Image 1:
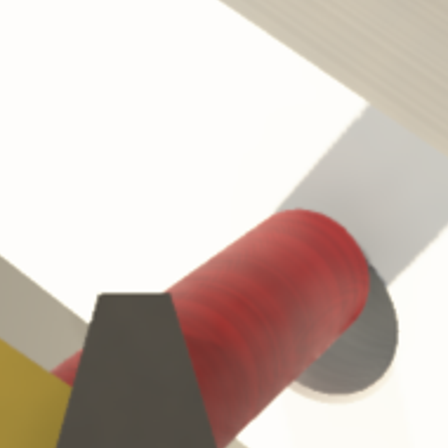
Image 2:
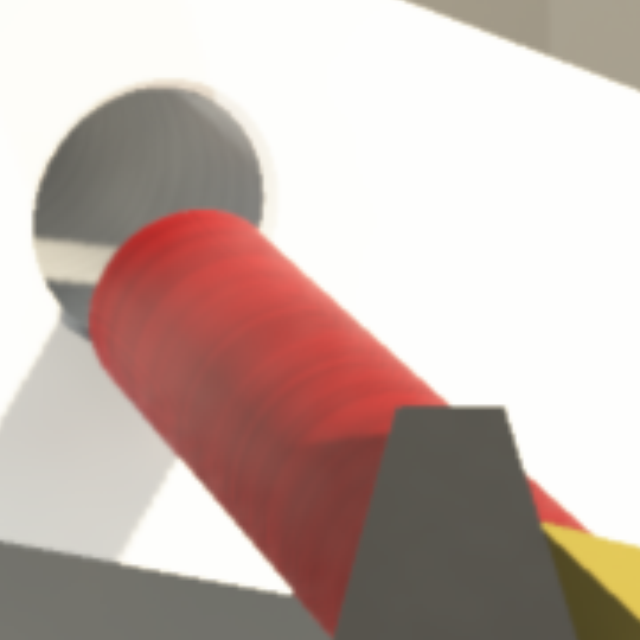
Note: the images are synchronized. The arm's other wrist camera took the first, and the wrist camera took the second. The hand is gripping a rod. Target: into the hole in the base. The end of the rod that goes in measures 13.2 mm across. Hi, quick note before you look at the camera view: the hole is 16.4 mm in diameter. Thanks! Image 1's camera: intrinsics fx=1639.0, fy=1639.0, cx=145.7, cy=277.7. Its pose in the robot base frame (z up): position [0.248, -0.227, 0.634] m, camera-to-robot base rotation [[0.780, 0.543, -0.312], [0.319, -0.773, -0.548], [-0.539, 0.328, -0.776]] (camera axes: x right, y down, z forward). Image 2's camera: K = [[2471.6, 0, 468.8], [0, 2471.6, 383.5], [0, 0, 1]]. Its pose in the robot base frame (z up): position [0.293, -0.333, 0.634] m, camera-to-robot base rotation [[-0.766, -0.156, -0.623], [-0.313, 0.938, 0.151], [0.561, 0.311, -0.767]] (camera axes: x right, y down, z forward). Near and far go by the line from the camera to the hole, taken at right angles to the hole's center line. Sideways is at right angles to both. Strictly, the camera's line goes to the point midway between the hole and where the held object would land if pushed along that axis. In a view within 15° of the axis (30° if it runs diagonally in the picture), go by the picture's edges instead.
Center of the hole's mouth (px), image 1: (319,321)
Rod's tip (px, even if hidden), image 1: (308,271)
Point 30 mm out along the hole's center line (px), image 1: (157,444)
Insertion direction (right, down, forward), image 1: [0.54, -0.33, 0.78]
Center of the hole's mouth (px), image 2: (156,217)
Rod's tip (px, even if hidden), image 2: (180,299)
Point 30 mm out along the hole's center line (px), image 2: (416,362)
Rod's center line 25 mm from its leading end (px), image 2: (341,465)
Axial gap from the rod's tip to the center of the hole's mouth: 0.9 mm
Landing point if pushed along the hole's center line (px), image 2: (174,295)
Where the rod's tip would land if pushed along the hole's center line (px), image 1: (312,268)

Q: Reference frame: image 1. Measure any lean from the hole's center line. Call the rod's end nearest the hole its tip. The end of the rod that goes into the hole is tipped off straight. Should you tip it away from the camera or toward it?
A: toward

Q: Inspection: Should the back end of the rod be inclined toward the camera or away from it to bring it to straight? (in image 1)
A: The back end should be inclined 8° away from the camera.

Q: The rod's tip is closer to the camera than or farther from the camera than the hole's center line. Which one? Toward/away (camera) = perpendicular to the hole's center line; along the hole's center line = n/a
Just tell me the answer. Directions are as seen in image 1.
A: Closer

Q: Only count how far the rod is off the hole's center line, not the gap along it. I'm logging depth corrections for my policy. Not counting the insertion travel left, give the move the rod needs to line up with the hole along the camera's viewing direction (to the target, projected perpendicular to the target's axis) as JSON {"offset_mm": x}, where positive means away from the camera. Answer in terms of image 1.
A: {"offset_mm": 3.1}
